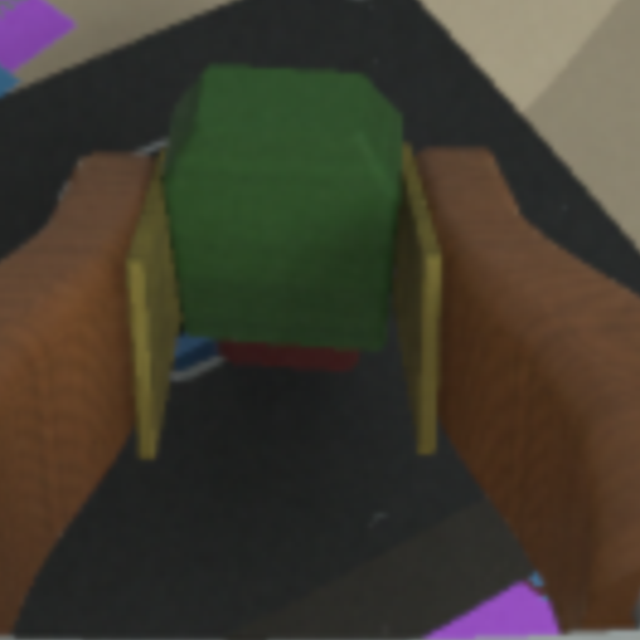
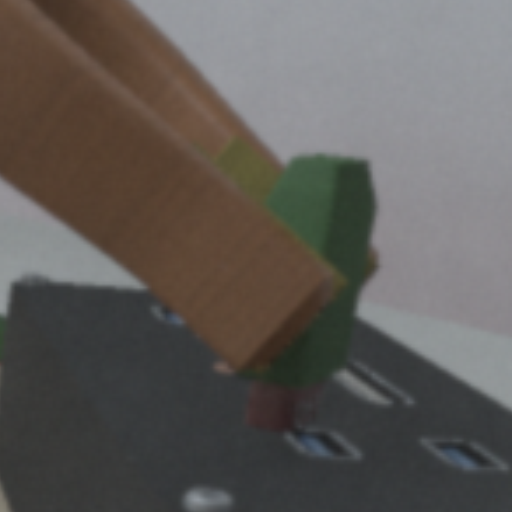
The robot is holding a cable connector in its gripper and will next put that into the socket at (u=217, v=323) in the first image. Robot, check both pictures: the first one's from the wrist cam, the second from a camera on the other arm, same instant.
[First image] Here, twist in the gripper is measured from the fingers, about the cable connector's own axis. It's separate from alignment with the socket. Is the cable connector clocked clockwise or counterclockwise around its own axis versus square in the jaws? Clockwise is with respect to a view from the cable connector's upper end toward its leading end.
Clockwise
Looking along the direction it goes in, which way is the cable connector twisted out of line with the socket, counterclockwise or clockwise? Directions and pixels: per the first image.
It's twisted 35° clockwise out of line.
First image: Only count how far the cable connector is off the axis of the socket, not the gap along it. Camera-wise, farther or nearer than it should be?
Nearer
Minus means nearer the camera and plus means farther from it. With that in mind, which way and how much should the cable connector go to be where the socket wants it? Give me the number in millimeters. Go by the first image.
+5 mm
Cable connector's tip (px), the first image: (289,340)
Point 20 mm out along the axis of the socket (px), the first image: (205,208)
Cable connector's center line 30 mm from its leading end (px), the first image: (284,148)
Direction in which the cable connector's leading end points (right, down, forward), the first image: [0.06, 0.64, 0.77]
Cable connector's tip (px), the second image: (281,421)
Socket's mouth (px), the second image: (319,442)
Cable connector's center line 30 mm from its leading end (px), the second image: (322,204)
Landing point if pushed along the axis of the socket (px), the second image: (276,446)
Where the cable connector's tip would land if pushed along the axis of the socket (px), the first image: (289,359)
